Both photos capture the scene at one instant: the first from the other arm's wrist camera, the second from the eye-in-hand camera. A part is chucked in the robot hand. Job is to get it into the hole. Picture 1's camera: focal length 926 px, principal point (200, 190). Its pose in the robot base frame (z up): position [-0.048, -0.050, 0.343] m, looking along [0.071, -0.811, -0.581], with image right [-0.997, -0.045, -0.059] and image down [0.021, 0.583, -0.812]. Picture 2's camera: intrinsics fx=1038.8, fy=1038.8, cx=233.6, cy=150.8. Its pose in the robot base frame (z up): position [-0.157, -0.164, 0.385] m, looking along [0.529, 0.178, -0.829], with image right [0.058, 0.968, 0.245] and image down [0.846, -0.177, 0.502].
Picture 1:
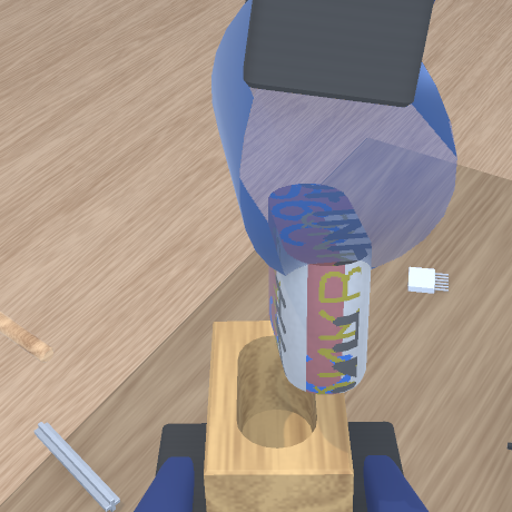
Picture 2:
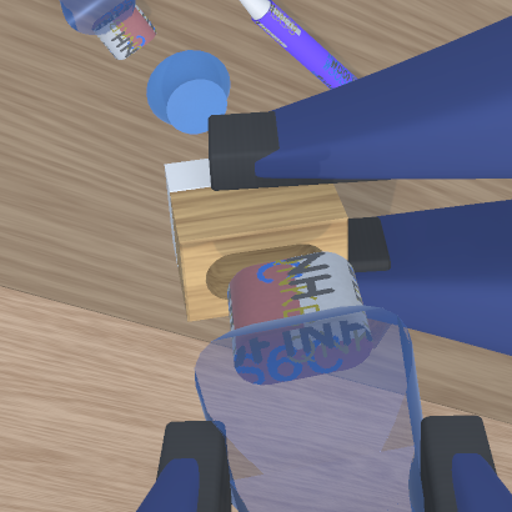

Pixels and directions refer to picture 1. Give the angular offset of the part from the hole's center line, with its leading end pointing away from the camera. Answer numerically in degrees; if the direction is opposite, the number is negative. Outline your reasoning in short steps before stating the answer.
If it were straight, the part would be seen about 50° from end-on
It's seen about 55° from end-on
Its back end leans 55 - 50 = 5° away from the camera, so its leading end points toward the camera
=> -5

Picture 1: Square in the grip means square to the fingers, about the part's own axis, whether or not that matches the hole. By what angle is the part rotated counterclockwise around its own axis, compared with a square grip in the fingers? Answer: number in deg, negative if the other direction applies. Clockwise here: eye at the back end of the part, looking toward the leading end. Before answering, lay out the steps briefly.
Across its leading end, its midline runs from (277, 347) to (351, 341)
Square in the fingers, that would run from (277, 345) to (352, 344)
So it's rolled about 7° counterclockwise
=> 7

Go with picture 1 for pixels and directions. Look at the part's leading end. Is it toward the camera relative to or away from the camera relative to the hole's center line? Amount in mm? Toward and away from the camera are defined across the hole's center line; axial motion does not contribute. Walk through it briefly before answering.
Picture 1: leading end at (314, 344), hole at (275, 387)
Picture 2: leading end at (290, 281), hole at (266, 272)
Let g be the gap along the axis, d the offset away from picture 1's camera, and s the offset to the right in picture 1
s ≈ 4.9 mm
In picture 1 it looks 5.0 mm out along the axis: 0.74 g + 0.68 d - 0.02 s = 5.0
In picture 2 it looks 3.1 mm across the axis (right is positive): -0.98 d + 0.21 s = 3.1
Solving: g = 8.8 mm, d = -2.1 mm
=> toward, 2.1 mm

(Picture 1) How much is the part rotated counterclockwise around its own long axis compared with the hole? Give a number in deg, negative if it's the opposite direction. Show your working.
Across its leading end, its midline runs from (277, 347) to (351, 341)
Matched to the hole, that would run from (277, 344) to (352, 344)
So it's rolled about 8° counterclockwise
=> 8

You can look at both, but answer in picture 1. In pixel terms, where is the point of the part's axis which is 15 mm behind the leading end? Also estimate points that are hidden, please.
(316, 233)

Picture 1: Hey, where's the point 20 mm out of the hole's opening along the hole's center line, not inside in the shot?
(272, 257)

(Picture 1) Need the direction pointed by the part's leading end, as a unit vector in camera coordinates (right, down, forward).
[0.04, 0.90, 0.43]

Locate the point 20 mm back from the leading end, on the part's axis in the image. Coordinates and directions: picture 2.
(306, 369)

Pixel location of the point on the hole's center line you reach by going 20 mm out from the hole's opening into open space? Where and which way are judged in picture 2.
(291, 355)

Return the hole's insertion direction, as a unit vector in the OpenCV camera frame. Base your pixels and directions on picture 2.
[-0.16, -0.52, 0.84]

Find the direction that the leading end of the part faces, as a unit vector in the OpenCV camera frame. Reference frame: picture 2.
[-0.07, -0.51, 0.85]

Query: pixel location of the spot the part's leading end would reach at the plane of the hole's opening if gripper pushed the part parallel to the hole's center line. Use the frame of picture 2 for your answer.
(279, 247)

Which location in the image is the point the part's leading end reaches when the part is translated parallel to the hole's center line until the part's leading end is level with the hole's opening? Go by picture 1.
(314, 399)
